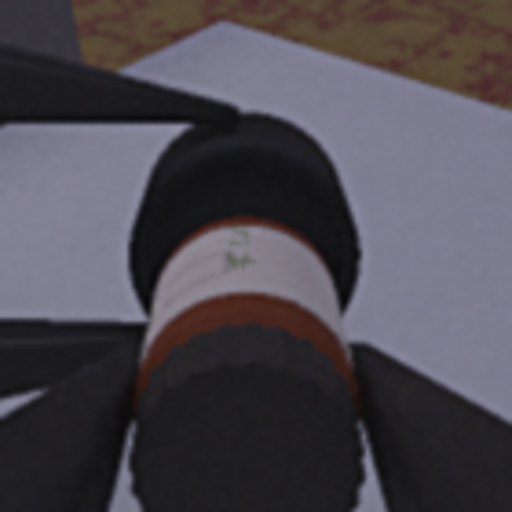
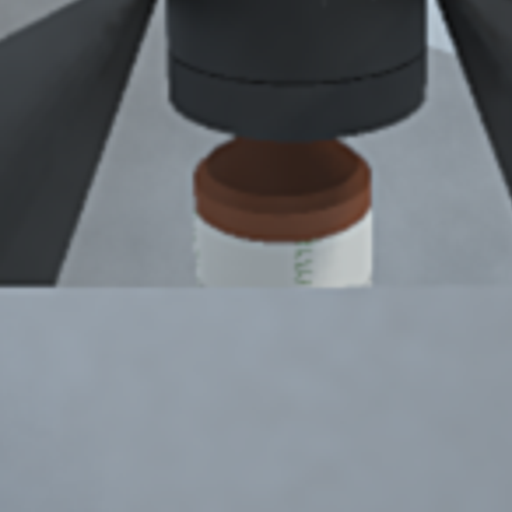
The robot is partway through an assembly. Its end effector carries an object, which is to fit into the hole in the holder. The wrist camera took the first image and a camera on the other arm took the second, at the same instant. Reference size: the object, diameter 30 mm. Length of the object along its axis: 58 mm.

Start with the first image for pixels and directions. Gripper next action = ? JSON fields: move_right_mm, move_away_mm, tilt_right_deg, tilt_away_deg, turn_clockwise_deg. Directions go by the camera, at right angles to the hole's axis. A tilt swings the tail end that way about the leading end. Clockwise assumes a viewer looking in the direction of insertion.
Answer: {"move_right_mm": -0.1, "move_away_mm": -2.6, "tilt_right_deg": 0, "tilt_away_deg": 0, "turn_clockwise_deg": 0}
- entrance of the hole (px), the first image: (244, 260)
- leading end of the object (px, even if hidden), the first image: (245, 299)
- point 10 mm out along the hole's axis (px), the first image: (244, 279)
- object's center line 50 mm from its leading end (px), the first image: (246, 440)
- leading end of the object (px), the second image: (282, 160)
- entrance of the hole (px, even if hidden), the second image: (296, 88)
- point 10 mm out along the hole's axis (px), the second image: (297, 145)
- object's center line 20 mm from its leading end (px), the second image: (283, 268)
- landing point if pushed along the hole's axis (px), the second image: (281, 88)
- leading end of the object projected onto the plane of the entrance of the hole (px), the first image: (244, 274)
